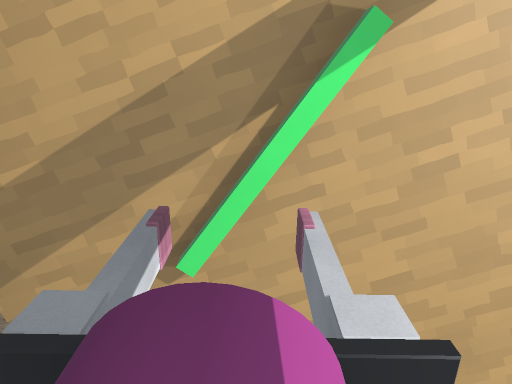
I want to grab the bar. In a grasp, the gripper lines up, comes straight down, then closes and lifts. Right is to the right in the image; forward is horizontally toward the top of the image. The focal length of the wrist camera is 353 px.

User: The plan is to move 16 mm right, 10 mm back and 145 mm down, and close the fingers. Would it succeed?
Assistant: Yes.

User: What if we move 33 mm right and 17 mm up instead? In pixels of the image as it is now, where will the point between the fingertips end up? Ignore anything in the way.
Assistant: [307, 246]

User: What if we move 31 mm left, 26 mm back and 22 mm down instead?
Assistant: [182, 254]
